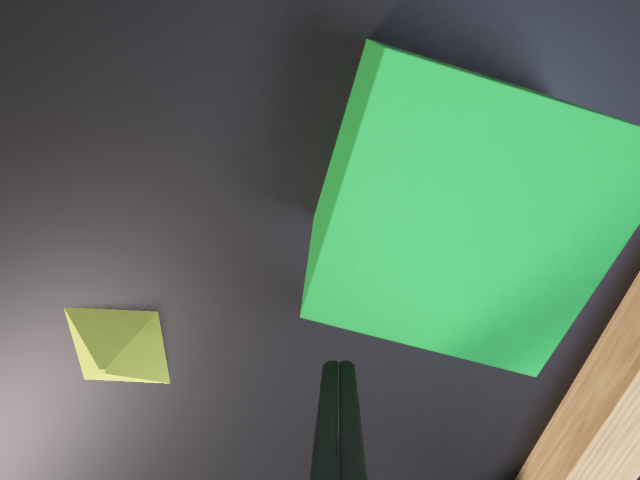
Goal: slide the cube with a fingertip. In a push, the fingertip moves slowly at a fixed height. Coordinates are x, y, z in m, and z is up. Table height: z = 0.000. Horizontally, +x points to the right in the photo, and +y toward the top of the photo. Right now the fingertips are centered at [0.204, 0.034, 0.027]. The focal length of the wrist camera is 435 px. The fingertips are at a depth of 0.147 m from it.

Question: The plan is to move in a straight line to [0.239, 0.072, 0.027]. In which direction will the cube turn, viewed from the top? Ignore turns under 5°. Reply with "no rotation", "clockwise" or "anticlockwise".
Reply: anticlockwise
